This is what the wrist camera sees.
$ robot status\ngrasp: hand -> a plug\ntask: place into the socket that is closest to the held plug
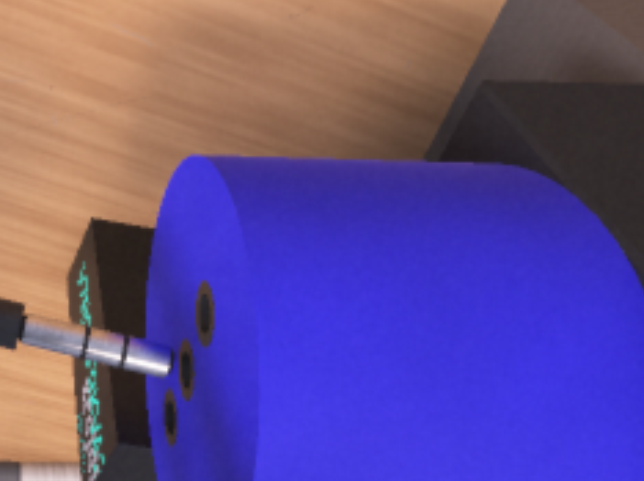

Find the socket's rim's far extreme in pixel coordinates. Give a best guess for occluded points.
(181, 369)
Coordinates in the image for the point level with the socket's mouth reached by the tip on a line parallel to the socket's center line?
(182, 363)
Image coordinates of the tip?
(171, 363)
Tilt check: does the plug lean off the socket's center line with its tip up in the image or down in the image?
Down
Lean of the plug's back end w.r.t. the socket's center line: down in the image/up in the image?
Up
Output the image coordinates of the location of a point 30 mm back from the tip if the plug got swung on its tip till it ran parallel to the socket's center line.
(16, 357)
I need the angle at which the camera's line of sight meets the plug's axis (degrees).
79.6°
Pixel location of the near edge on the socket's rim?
(191, 369)
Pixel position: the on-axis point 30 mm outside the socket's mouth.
(27, 363)
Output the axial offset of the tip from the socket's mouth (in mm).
2.0 mm
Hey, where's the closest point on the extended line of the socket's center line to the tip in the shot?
(175, 369)
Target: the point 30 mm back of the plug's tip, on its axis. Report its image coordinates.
(20, 327)
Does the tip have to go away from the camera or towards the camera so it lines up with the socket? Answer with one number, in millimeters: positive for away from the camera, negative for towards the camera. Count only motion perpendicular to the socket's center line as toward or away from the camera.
-3.0
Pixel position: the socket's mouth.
(186, 369)
